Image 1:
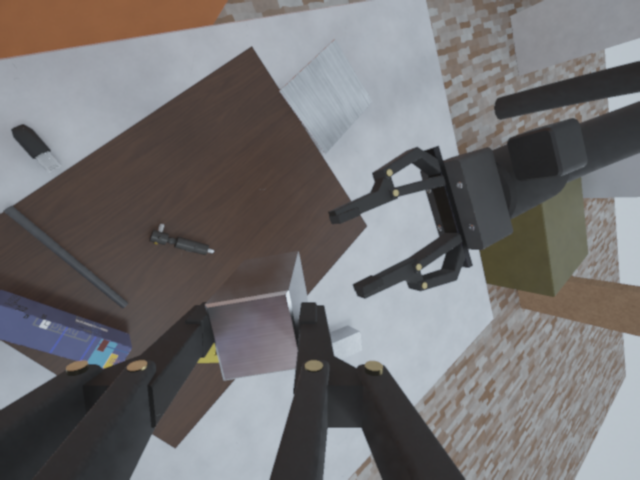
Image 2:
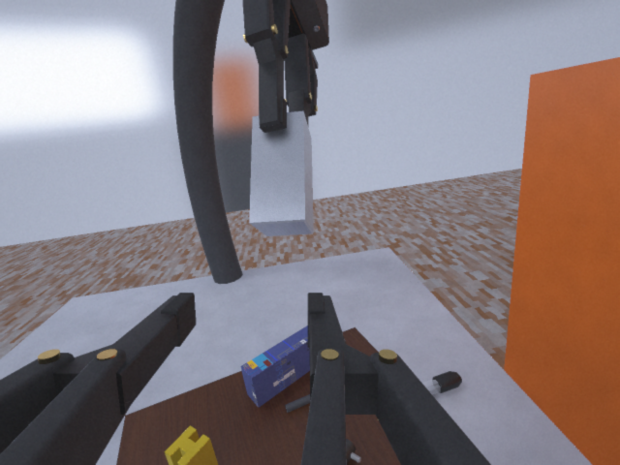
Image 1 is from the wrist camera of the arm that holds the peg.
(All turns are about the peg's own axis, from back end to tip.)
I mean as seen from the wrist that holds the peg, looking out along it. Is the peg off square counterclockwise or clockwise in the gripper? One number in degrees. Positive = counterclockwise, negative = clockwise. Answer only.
10
